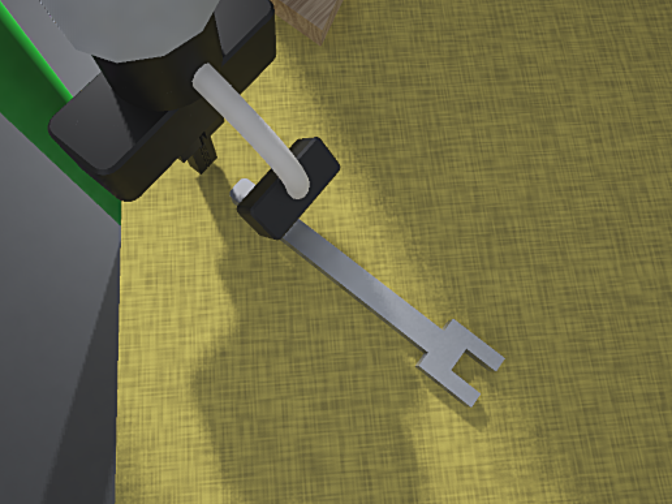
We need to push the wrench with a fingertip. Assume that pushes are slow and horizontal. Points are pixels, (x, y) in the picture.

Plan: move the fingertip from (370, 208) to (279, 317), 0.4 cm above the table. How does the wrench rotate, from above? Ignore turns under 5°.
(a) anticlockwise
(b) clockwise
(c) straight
a
